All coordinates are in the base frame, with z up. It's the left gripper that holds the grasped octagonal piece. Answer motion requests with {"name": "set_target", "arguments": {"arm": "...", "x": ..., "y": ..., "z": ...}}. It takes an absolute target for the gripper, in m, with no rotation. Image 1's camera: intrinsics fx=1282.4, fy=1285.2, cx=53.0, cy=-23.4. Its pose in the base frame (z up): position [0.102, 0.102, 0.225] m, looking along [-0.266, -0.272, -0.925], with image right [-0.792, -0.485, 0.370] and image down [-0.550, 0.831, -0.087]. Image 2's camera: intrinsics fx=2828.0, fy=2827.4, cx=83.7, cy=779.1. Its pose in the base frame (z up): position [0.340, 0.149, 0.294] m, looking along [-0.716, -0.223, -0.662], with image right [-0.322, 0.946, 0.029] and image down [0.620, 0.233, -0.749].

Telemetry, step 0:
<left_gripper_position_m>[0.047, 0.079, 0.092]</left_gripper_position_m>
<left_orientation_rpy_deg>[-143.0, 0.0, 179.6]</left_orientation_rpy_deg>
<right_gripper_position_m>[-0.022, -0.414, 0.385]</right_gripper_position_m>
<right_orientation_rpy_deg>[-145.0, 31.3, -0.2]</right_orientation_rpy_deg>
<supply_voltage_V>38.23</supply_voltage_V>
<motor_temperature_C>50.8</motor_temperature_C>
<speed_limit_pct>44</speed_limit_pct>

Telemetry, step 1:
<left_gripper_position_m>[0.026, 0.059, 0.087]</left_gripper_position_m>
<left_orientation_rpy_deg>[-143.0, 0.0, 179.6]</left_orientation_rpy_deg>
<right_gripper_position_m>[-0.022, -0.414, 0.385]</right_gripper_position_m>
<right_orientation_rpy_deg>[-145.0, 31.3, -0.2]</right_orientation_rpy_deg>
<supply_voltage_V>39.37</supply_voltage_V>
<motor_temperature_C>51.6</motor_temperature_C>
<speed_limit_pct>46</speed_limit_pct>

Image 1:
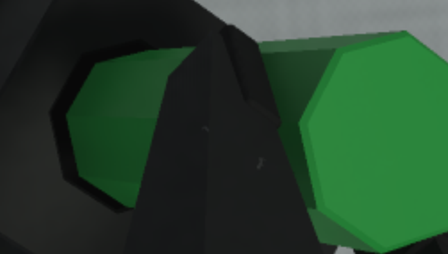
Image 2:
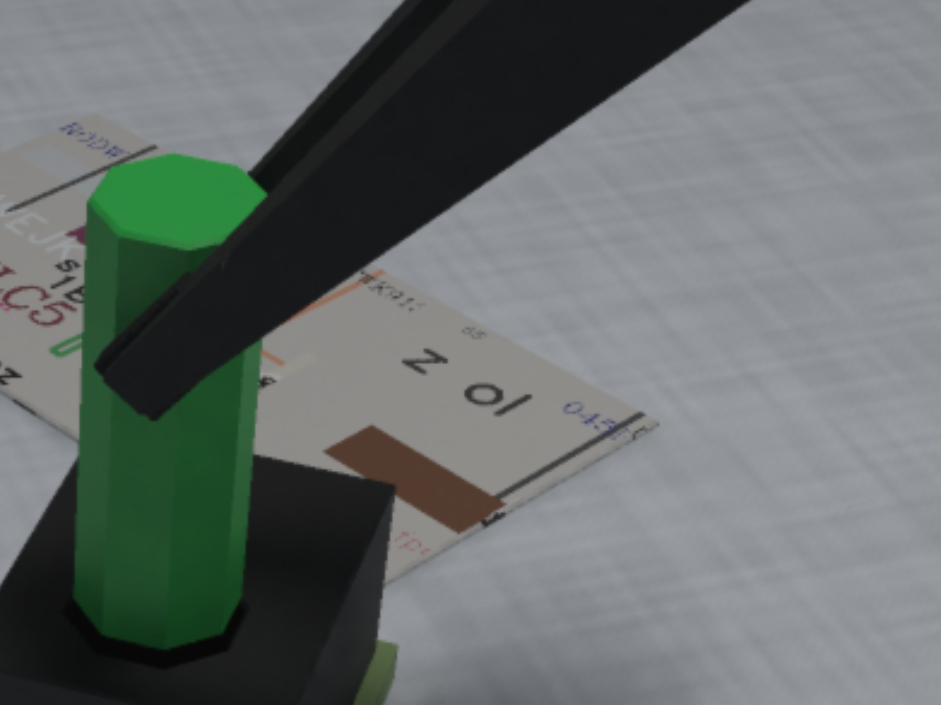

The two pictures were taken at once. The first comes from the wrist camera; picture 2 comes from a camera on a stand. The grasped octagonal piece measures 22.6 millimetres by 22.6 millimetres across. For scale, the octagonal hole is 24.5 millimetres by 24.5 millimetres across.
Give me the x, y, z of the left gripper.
[0.026, 0.059, 0.087]

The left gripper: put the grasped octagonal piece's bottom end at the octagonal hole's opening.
{"name": "set_target", "arguments": {"arm": "left", "x": 0.027, "y": 0.059, "z": 0.086}}

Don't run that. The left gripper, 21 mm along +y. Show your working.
Now at [0.026, 0.059, 0.087]
Move by [0.000, 0.021, 0.000]
x: 0.026 + 0.000 = 0.026
y: 0.059 + 0.021 = 0.080
z: 0.087 + 0.000 = 0.087
So: {"name": "set_target", "arguments": {"arm": "left", "x": 0.026, "y": 0.080, "z": 0.087}}
